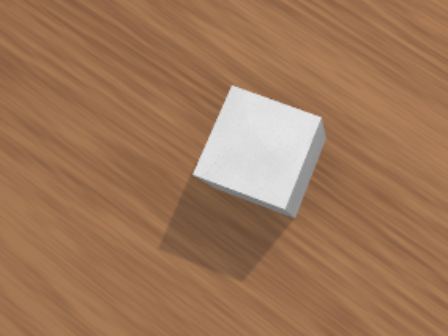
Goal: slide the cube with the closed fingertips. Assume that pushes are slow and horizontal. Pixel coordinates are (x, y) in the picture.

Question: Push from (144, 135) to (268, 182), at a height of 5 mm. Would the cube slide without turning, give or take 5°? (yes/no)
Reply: no
